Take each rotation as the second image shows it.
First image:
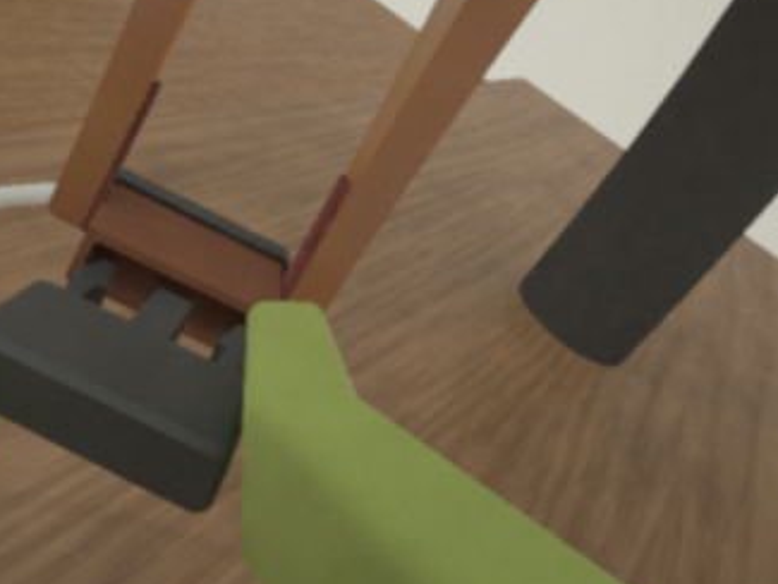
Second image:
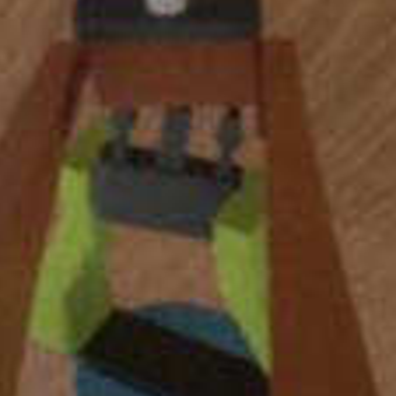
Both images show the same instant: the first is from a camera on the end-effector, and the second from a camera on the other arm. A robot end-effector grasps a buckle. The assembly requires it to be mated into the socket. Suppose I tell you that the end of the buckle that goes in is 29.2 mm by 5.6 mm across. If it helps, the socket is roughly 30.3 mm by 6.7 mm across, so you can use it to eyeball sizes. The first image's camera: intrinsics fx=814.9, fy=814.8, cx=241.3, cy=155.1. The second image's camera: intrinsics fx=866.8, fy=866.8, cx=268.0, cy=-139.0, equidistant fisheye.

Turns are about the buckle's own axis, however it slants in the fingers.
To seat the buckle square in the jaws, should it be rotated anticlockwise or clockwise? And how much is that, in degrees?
Clockwise, 22°
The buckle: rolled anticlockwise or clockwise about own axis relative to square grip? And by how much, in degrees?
Anticlockwise, 22°
